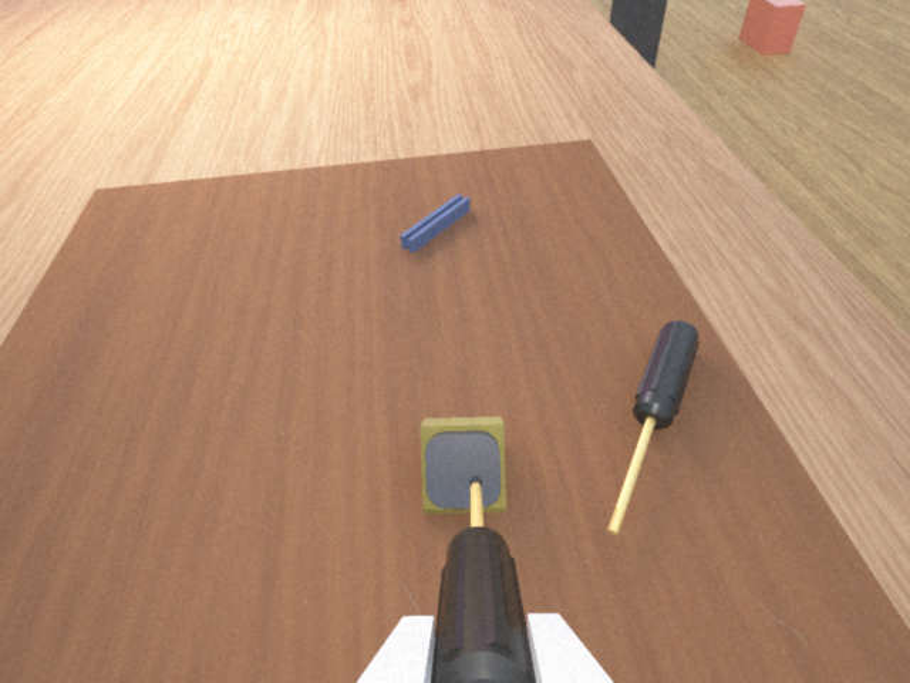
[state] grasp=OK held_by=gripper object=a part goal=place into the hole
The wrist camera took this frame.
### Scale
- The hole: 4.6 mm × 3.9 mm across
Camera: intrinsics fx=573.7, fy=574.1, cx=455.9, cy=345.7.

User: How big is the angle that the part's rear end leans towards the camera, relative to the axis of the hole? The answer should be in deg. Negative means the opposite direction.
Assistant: -2
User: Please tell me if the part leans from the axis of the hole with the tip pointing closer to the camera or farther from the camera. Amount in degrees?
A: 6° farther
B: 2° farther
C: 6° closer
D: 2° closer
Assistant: D
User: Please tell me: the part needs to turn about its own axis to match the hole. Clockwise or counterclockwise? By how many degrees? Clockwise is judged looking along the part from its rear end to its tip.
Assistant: Can't tell exactly from this view: somewhere between 25° clockwise and 8° counterclockwise. I'd look again from closer, or from another side.
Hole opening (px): [475, 482]
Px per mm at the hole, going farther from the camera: 2.5
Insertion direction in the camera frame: [0.03, -0.03, 1.00]
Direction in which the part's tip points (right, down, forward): [0.02, -0.07, 1.00]
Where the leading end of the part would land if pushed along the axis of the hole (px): [475, 482]
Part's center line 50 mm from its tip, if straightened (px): [477, 533]
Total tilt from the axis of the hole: 2°
